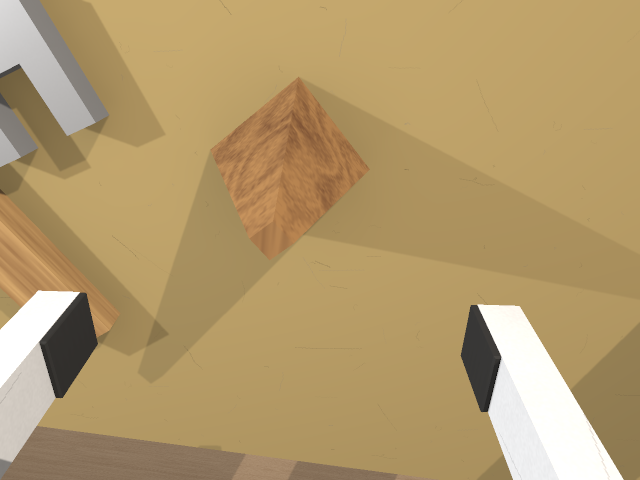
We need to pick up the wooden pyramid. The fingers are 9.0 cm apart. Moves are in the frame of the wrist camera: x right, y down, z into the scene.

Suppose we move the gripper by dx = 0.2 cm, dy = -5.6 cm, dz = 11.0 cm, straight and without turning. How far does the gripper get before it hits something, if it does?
About 10.7 cm

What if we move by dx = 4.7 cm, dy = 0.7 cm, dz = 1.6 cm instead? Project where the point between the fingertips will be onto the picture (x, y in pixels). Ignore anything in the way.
(453, 341)

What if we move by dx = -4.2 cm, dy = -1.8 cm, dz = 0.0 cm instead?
(106, 248)

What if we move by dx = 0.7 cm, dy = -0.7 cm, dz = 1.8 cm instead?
(310, 288)
